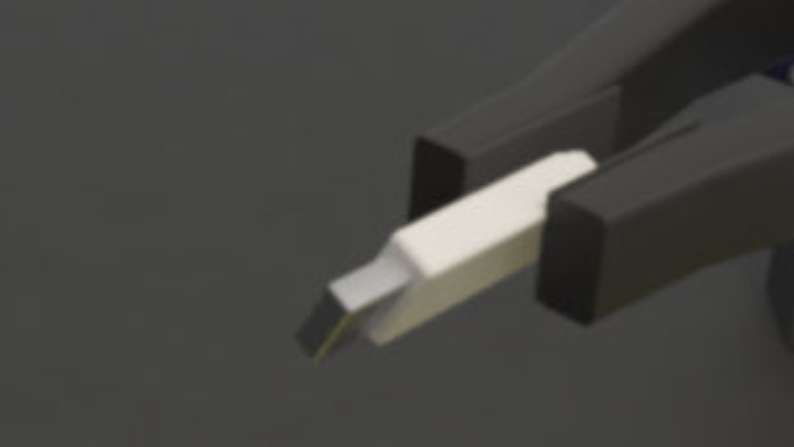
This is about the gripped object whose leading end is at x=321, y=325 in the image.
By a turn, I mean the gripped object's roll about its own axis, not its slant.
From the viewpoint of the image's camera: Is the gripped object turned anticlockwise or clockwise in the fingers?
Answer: clockwise
